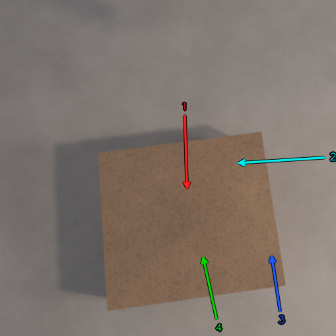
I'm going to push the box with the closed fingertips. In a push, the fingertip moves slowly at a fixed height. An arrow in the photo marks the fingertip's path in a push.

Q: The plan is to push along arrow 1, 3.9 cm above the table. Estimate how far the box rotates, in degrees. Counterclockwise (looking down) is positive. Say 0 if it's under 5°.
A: 0
